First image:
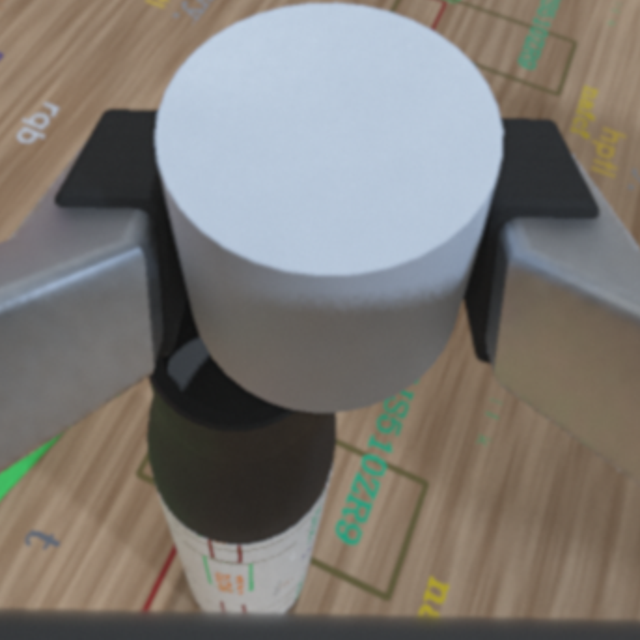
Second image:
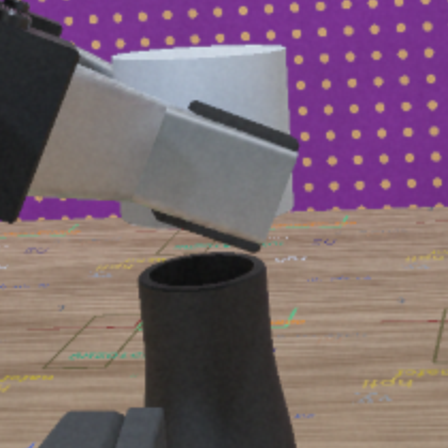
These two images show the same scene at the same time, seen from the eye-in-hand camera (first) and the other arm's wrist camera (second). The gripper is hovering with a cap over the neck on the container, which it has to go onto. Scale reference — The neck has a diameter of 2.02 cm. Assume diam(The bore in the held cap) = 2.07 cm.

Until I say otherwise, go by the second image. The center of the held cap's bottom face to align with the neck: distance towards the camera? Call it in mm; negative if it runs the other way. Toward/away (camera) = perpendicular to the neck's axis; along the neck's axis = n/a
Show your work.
The second image: leading end at (207, 212), neck at (201, 269)
The first image: leading end at (326, 280), neck at (239, 331)
Let g be the gap along the axis, d the offset away from the second image's camera, and s the offset to the right in the second image
s ≈ 1.7 mm
In the second image it looks 8.4 mm out along the axis: 0.96 g + 0.28 d = 8.4
In the first image it looks 8.4 mm across the axis (right is positive): -0.97 d + 0.23 s = 8.4
Solving: g = 11.2 mm, d = -8.3 mm
Final answer: -8.3
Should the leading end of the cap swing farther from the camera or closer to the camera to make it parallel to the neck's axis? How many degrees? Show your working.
If it were straight, the cap would be seen about 76° from end-on
It's seen about 79° from end-on
Its top leans 79 - 76 = 3° farther from the camera, so its leading end points closer to the camera
Final answer: Farther, 3°
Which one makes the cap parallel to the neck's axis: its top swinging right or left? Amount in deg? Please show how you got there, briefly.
Leading end at (207, 212)
20 mm back along its center line: (200, 79)
If it were straight, that would be at (196, 80)
The difference has a component of 4.6 px right
At about 6.79 px/mm, that's 4.6 / 6.79 = 0.7 mm
Its top leans asin(0.7 / 20) = 2° that way, so its leading end points left
Final answer: Left, 2°
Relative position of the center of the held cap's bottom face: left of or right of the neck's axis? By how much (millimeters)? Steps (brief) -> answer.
Leading end at (207, 212), neck at (201, 269)
Gap along the axis ≈ 11.2 mm
Pushed straight on, it lands at (214, 284)
Its miss has a component of 11.3 px right
Scale that way ≈ 6.54 px/mm
Offset = 11.3 / 6.54 = 1.7 mm
Final answer: Right, 1.7 mm
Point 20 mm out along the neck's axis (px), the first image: (235, 238)
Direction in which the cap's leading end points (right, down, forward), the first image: [-0.02, 0.65, 0.76]
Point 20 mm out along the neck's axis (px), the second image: (190, 145)
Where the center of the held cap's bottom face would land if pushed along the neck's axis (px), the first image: (319, 328)
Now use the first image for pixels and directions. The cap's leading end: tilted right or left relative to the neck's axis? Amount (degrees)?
Right, 3°
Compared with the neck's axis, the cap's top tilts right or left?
Left
